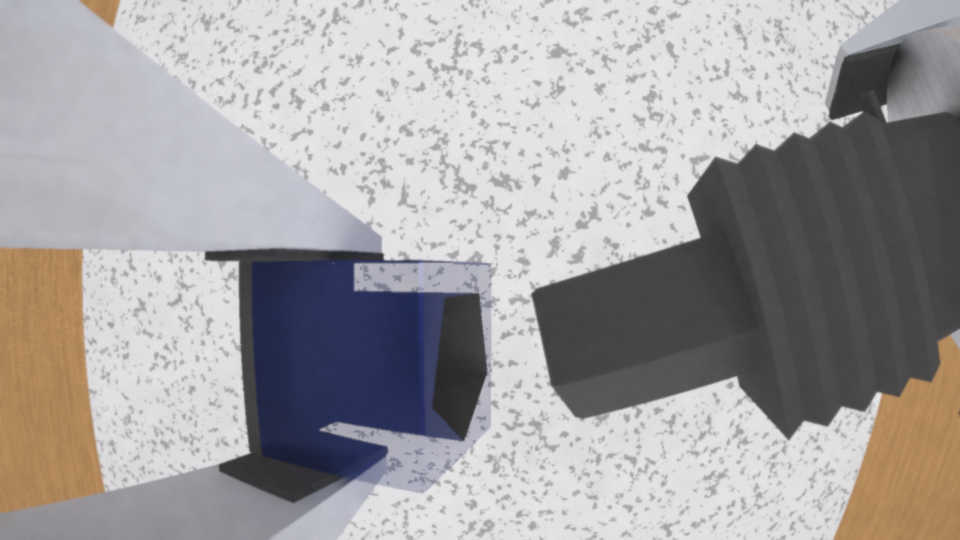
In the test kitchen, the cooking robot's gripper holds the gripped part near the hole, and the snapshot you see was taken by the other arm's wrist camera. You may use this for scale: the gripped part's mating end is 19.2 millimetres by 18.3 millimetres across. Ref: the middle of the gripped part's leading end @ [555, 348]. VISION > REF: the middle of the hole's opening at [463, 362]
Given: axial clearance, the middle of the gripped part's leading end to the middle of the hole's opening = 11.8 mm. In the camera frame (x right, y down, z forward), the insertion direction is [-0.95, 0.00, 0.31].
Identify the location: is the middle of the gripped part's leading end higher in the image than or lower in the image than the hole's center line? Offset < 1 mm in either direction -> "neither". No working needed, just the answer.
Higher
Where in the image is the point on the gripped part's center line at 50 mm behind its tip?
[897, 238]
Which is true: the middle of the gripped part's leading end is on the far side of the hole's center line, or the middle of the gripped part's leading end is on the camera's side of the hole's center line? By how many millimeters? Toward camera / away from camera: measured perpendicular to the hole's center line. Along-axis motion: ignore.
Far side, 2.3 mm
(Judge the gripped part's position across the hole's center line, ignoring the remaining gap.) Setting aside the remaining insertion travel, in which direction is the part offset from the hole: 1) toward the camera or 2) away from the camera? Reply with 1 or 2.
2
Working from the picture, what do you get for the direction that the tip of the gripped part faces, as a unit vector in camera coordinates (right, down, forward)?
[-0.91, 0.29, 0.28]
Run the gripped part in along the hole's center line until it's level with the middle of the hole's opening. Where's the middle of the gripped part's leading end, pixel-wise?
[470, 344]
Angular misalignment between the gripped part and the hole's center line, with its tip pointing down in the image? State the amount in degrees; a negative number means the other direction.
16.8
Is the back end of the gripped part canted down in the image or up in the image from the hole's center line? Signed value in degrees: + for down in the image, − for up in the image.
-16.8
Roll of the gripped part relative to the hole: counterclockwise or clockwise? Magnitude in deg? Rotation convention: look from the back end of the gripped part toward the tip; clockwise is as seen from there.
Clockwise, 0.2°
